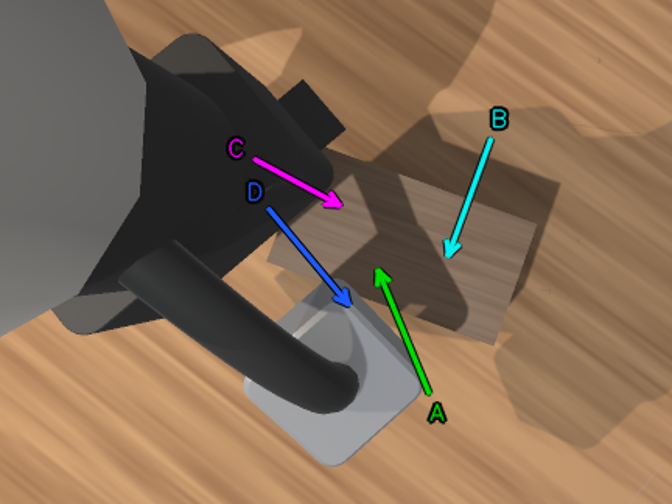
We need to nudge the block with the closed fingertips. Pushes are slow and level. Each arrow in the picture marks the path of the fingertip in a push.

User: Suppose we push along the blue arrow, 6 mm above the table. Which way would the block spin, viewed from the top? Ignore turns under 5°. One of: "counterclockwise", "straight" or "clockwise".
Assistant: counterclockwise
